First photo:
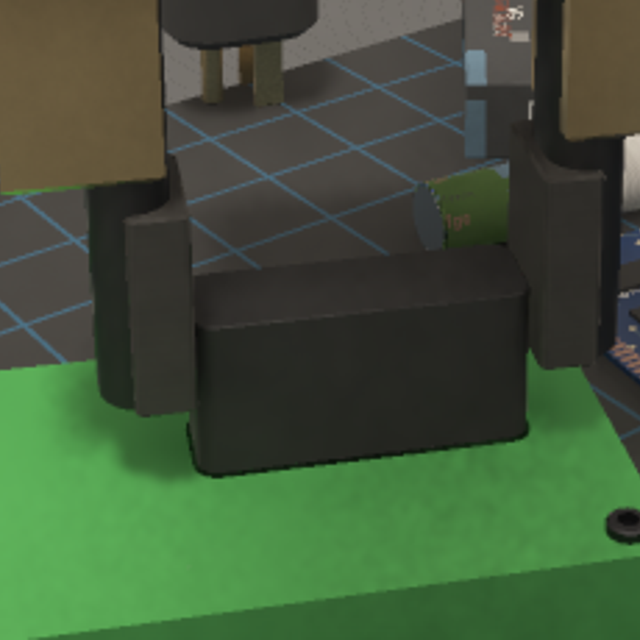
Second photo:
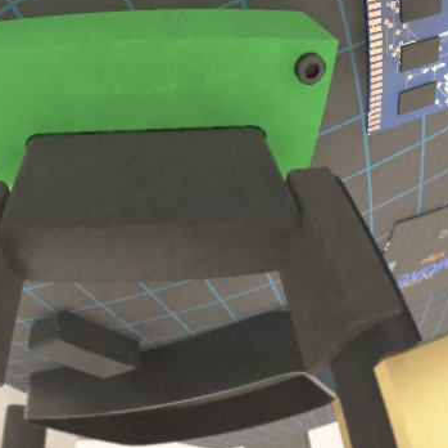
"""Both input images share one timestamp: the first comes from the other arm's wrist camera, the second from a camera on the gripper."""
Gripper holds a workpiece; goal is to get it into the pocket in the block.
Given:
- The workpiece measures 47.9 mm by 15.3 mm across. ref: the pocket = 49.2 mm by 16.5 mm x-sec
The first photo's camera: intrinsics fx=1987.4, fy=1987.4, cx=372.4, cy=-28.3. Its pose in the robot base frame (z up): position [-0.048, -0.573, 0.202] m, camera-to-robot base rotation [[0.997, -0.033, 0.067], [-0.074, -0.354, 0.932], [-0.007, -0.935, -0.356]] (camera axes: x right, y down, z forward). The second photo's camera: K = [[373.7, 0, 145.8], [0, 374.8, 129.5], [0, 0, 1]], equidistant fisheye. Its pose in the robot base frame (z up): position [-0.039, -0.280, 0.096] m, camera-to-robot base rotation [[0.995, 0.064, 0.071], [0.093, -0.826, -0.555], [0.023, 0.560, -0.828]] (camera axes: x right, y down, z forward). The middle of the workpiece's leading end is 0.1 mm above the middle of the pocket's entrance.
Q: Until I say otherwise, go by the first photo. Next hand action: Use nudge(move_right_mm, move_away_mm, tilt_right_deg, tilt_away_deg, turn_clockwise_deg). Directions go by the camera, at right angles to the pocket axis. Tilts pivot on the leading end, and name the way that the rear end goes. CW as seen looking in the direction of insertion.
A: nudge(0.0, 0.0, 0, 0, 0)
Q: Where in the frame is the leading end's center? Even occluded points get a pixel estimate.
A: [357, 426]
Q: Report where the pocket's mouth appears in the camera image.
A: [357, 427]
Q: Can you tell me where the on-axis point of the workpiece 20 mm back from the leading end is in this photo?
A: [356, 306]
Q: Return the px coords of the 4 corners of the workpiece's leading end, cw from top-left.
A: [187, 416], [503, 379], [531, 436], [199, 477]
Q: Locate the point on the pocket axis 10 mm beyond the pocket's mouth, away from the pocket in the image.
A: [357, 368]
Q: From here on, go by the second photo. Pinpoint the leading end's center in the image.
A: [146, 163]
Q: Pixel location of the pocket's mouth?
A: [146, 162]
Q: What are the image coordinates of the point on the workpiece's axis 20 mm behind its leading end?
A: [149, 239]
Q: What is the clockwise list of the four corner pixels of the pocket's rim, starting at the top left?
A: [21, 133], [269, 124], [257, 186], [38, 194]
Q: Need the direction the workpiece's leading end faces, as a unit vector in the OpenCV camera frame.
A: [-0.02, -0.56, 0.83]
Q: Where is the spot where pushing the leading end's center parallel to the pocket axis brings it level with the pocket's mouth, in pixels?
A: [146, 162]
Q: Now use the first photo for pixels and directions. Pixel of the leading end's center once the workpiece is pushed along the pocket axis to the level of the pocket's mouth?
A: [357, 427]
